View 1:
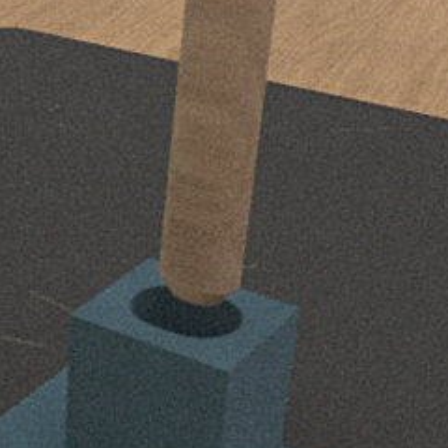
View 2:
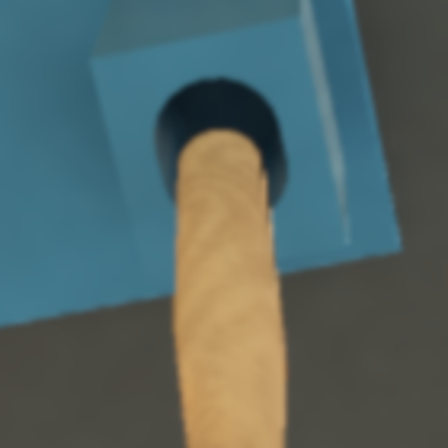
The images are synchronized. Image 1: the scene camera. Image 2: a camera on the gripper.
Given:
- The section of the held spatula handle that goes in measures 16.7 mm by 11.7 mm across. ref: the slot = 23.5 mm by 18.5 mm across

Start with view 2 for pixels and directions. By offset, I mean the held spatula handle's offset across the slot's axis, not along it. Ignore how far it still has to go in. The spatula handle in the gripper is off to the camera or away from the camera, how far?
Away from the camera, 1.9 mm.

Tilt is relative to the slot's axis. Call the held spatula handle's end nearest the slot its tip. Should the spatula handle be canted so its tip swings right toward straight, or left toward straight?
Right

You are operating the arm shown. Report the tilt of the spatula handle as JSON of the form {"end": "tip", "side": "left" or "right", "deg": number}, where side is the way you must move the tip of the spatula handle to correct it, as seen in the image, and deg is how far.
{"end": "tip", "side": "right", "deg": 3}

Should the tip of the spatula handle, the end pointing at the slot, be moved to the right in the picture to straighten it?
Yes

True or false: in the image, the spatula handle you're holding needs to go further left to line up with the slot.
True

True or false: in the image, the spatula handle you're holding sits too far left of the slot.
False

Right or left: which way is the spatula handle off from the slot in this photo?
It's off to the right.
